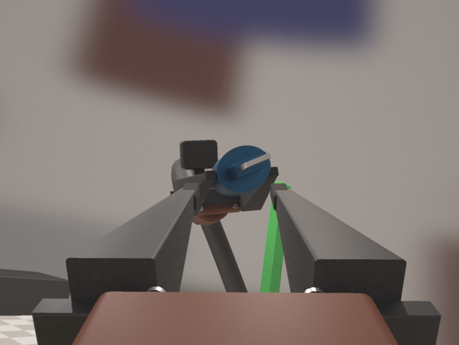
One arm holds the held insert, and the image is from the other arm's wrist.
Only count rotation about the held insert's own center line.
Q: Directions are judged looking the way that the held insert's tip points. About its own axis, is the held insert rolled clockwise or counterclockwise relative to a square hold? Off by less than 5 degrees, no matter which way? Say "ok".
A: clockwise
